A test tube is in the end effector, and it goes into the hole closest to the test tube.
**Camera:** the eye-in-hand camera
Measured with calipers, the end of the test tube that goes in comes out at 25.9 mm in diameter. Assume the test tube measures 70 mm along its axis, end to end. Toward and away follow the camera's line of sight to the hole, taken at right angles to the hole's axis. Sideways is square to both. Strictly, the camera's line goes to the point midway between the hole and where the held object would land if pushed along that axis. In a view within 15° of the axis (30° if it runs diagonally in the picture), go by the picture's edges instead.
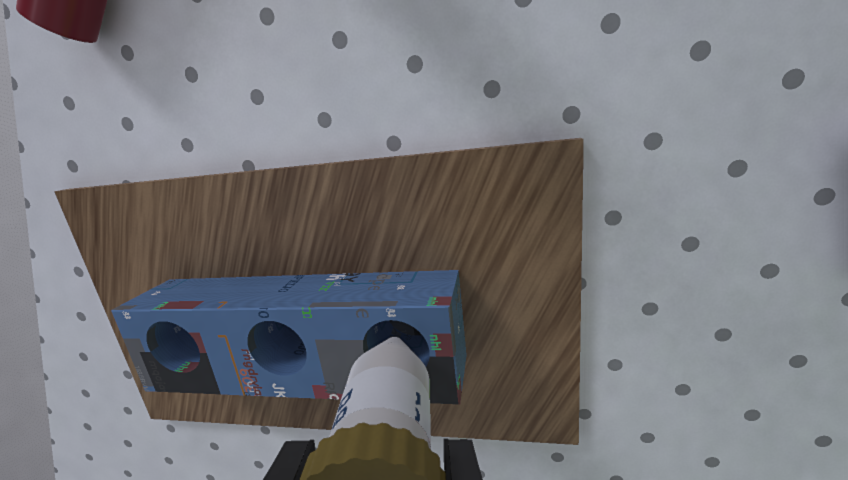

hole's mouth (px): (395, 350)
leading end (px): (394, 344)
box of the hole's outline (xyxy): [362, 320, 429, 378]
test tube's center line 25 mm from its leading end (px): (388, 385)
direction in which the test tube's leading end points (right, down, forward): [0.00, -0.25, 0.97]
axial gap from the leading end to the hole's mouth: 1.9 mm
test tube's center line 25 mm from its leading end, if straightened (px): (374, 390)
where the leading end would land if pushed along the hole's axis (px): (395, 341)

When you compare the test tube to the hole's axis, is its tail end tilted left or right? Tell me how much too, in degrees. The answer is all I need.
8 deg right

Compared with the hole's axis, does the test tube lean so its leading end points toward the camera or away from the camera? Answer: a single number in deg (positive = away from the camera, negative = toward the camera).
8

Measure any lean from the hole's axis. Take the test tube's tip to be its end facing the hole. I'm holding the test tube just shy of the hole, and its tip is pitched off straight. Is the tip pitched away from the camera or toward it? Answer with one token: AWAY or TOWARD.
AWAY

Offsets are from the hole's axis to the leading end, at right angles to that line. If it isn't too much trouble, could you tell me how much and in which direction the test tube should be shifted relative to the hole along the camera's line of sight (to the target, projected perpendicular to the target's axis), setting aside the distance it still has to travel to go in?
3.8 mm away from the camera
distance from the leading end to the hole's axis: 4.0 mm
